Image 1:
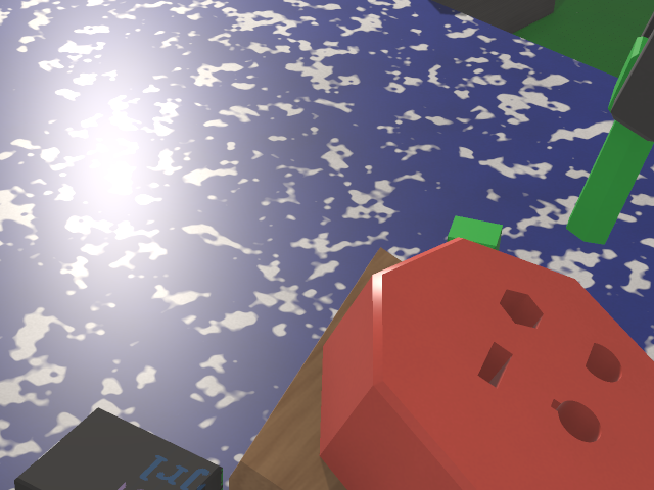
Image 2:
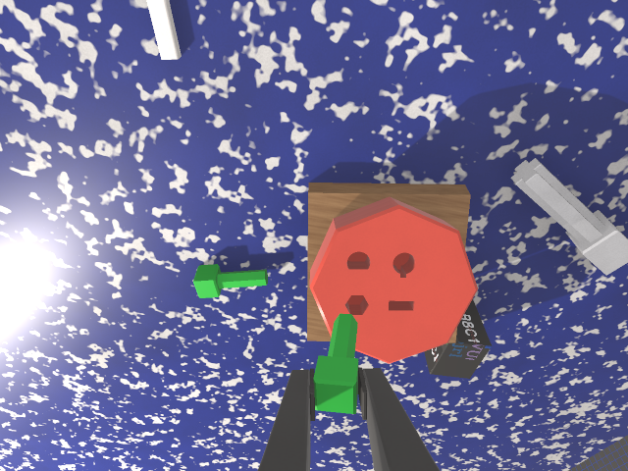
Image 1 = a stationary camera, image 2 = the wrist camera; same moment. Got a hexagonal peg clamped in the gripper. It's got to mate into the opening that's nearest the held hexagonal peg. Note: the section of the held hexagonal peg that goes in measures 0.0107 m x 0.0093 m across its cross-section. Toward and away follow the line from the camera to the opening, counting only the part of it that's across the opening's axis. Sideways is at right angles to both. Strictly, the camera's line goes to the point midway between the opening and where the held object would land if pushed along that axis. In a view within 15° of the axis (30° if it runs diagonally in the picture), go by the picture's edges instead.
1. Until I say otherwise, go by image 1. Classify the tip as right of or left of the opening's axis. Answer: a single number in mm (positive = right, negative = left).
+0.2

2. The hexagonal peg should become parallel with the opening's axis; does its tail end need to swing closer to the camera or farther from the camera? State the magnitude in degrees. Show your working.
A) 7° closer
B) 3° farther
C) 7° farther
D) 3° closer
If it were straight, the hexagonal peg would be seen about 58° from end-on
It's seen about 65° from end-on
Its tail end leans 65 - 58 = 7° farther from the camera, so its tip points closer to the camera
=> A

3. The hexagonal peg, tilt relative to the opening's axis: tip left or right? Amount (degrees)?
13° right

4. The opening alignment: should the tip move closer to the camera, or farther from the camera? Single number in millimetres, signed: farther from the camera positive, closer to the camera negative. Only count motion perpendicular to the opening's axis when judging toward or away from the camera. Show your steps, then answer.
Image 1: tip at (586, 231), opening at (521, 308)
Image 2: tip at (345, 322), opening at (357, 305)
Let g be the gap along the axis, d the offset away from image 1's camera, and s the offset to the right in image 1
s ≈ 0.2 mm
In image 1 it looks 22.7 mm out along the axis: 0.8 g + 0.6 d = 22.7
In image 2 it looks -6.6 mm across the axis (right is positive): -0.92 d + 0.4 s = -6.6
Solving: g = 22.9 mm, d = 7.3 mm
=> -7.3
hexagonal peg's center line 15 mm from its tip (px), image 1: (613, 175)
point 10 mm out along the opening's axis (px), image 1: (544, 281)
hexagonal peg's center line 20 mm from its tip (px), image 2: (341, 352)
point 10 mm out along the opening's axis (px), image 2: (359, 313)
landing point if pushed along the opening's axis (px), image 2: (342, 302)
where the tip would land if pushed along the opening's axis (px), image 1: (534, 295)

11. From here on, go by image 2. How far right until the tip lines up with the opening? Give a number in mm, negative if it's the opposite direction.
+6.7

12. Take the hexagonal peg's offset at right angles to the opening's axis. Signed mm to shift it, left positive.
-6.7 mm
